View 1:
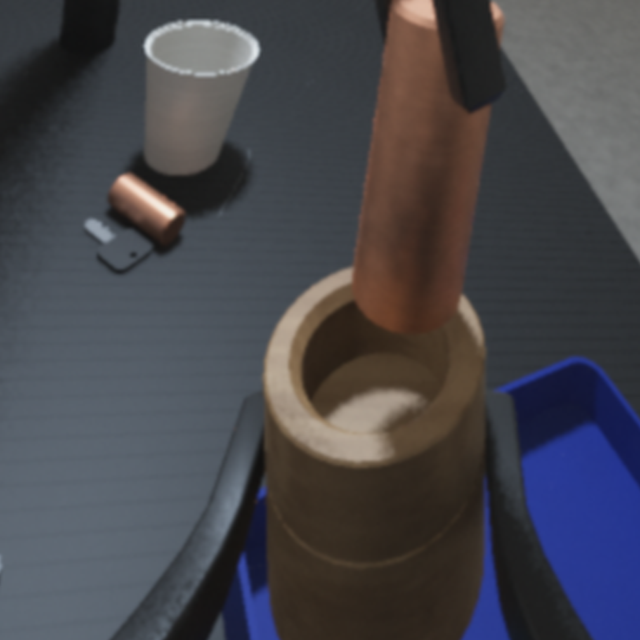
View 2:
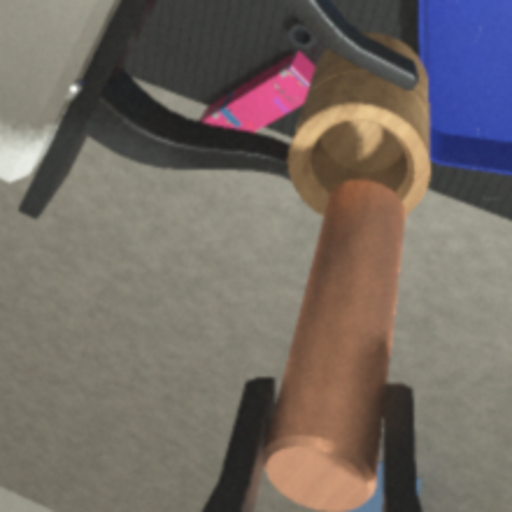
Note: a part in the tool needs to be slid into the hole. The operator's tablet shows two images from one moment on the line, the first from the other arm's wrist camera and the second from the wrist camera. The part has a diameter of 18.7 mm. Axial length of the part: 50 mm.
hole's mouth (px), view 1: [376, 344]
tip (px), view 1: [405, 289]
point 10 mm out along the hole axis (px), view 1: [375, 285]
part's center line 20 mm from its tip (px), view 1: [422, 176]
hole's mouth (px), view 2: [358, 168]
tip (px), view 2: [367, 206]
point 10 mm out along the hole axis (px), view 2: [353, 199]
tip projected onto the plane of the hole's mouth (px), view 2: [368, 192]
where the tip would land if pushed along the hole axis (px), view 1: [405, 315]

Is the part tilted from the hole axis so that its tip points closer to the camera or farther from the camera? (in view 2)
closer

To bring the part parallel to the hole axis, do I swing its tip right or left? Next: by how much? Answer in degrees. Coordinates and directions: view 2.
3.3 degrees left

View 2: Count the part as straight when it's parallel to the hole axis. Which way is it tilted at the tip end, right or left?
right

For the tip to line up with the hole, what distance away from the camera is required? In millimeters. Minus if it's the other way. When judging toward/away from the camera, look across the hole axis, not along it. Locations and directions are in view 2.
-6.2

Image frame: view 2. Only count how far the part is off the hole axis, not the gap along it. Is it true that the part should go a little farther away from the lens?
No

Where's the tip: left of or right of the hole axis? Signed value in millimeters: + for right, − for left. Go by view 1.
4.9

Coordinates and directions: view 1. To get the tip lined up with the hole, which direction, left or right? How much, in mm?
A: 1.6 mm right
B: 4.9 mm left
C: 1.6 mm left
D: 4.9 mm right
B
